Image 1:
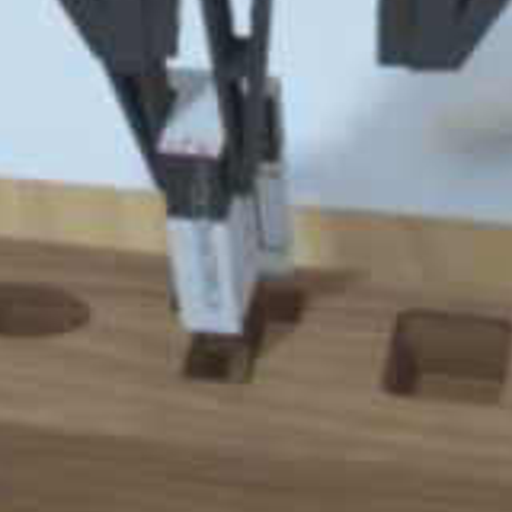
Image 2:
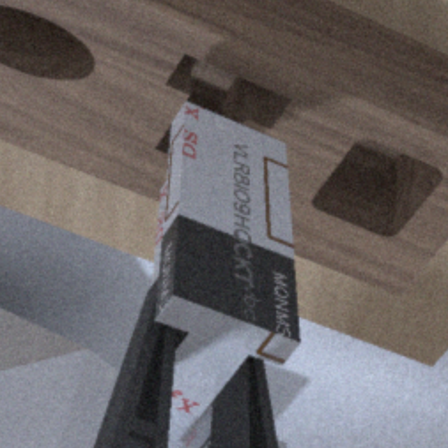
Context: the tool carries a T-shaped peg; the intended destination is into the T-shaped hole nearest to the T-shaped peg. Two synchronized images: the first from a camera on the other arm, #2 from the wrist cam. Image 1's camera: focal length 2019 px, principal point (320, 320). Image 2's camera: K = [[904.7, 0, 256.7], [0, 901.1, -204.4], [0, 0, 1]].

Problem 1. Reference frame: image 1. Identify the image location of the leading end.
(224, 288)
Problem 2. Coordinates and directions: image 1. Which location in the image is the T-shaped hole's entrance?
(229, 332)
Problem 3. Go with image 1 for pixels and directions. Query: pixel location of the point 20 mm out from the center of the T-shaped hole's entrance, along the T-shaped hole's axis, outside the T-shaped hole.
(218, 239)
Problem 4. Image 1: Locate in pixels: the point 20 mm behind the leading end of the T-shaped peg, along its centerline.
(212, 190)
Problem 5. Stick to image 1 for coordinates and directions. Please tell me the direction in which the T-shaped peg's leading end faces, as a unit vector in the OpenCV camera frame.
[0.05, 0.70, 0.71]
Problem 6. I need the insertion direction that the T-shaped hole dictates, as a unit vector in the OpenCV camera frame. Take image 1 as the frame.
[0.05, 0.70, 0.72]
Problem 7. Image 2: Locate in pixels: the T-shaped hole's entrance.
(210, 119)
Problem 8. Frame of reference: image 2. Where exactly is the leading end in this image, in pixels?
(209, 161)
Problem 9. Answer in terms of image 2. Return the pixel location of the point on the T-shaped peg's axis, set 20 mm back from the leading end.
(206, 265)
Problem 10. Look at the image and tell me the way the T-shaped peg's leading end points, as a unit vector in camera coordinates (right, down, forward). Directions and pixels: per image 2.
[-0.03, -0.37, 0.93]
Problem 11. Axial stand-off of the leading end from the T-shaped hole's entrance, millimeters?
9.7 mm
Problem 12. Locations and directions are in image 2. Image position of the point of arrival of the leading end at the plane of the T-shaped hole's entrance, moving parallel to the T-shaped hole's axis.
(210, 119)
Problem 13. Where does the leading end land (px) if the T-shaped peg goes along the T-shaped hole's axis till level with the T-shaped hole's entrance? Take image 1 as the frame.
(229, 332)
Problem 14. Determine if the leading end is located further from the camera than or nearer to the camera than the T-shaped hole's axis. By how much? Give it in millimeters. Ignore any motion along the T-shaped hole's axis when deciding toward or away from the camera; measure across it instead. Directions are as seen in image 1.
0.0 mm
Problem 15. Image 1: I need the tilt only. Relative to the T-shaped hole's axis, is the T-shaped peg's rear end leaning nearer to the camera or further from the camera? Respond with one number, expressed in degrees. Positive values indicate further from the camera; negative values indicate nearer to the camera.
0
